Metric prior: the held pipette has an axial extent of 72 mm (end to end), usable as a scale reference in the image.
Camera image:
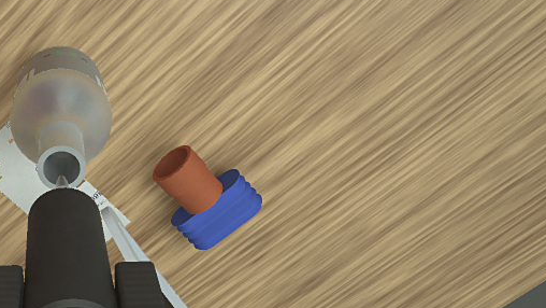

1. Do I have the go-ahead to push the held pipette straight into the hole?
Yes. It's lined up and straight, so slide it straight in.
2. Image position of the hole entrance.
(61, 168)
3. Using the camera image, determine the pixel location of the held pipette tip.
(61, 178)
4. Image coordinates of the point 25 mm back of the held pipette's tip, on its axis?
(64, 219)
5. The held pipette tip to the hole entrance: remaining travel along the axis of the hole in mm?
8 mm
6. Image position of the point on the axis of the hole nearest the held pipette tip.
(61, 178)
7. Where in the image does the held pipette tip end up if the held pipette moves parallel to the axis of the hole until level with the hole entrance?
(61, 169)
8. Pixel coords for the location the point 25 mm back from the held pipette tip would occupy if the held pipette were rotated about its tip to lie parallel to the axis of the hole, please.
(62, 216)
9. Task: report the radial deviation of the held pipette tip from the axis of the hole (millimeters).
0
